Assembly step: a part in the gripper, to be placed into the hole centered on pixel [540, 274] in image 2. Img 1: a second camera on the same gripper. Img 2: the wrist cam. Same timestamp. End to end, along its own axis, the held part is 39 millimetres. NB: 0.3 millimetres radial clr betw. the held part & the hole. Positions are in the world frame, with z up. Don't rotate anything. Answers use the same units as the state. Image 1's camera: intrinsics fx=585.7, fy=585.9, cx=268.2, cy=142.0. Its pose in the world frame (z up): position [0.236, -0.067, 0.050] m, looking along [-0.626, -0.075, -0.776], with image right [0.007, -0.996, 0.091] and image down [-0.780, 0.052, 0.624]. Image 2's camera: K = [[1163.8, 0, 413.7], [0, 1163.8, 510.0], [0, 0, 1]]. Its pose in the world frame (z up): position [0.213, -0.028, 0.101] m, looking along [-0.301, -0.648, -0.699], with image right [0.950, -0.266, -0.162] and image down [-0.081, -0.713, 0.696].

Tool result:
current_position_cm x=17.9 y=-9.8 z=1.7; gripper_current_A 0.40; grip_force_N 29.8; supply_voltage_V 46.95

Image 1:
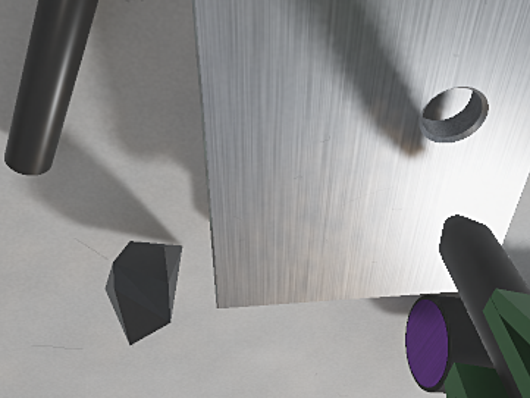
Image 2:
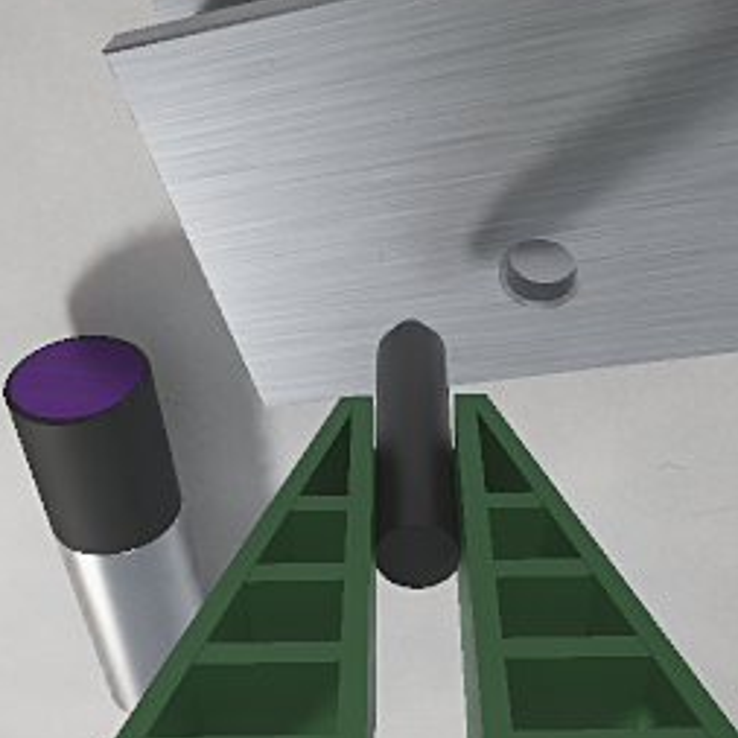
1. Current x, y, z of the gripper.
x=17.9 y=-9.8 z=1.7

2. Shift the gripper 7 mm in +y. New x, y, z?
x=17.9 y=-9.1 z=1.7

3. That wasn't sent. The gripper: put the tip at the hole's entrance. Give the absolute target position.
x=19.4 y=-9.7 z=1.0
